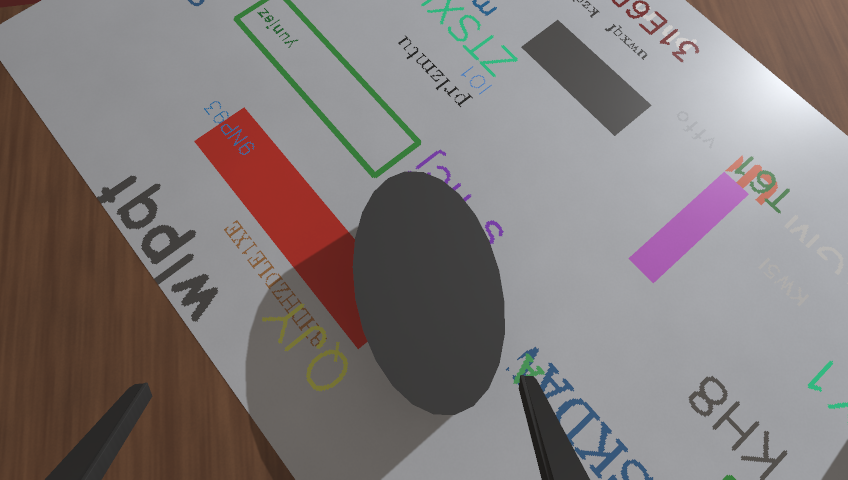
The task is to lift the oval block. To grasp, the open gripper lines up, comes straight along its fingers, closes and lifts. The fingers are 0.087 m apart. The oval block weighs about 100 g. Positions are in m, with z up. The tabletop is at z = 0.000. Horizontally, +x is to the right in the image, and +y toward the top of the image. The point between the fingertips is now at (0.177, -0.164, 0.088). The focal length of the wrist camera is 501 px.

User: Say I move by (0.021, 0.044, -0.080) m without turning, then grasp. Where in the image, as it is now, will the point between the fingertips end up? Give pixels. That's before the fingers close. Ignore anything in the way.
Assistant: (422, 277)

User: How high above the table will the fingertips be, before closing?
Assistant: 0.008 m

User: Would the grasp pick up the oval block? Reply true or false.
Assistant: true

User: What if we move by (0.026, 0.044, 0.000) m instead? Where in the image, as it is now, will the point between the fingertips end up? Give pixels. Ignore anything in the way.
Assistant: (444, 211)

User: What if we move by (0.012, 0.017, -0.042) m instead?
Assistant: (395, 331)

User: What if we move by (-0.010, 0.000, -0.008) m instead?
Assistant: (300, 385)

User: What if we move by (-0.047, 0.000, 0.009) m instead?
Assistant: (113, 384)
